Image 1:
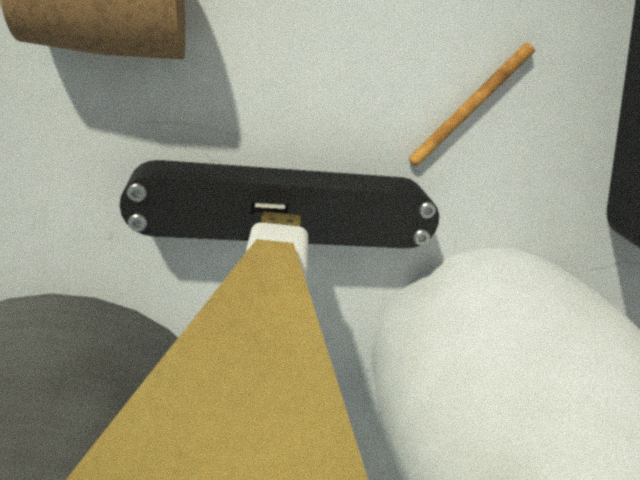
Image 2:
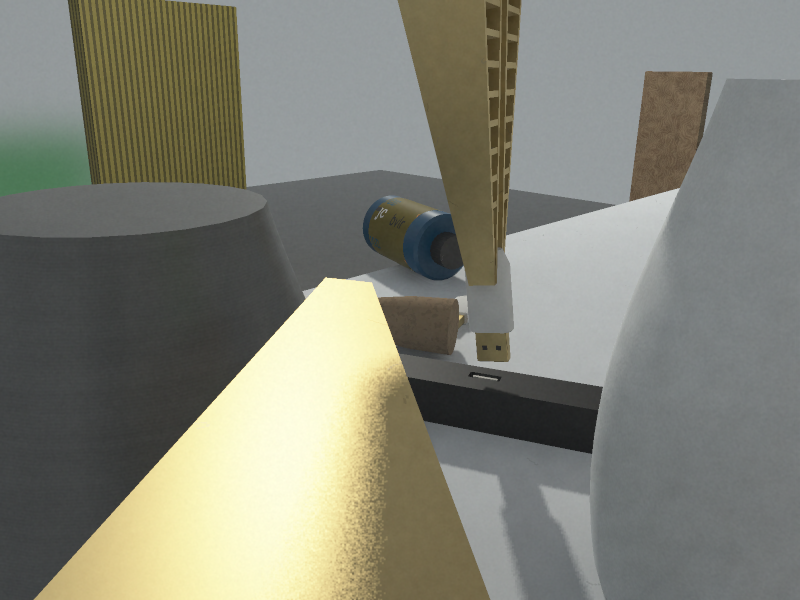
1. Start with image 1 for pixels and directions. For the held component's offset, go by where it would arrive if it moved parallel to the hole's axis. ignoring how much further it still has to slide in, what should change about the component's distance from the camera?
make it closer
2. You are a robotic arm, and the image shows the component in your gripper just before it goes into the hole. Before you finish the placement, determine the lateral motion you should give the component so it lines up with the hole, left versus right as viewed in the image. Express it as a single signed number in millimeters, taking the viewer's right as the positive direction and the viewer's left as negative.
-3.0 mm
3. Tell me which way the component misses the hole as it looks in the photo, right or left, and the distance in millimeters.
Right, 3.0 millimeters
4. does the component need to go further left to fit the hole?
yes
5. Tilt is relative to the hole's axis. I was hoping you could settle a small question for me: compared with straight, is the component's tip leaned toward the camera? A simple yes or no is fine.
No
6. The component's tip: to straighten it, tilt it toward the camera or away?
Toward, by 2°.
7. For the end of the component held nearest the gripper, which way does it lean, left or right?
left
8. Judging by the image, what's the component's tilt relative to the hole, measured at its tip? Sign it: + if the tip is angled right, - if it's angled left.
7°
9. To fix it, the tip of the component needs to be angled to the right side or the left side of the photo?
It needs to be angled to the left side.
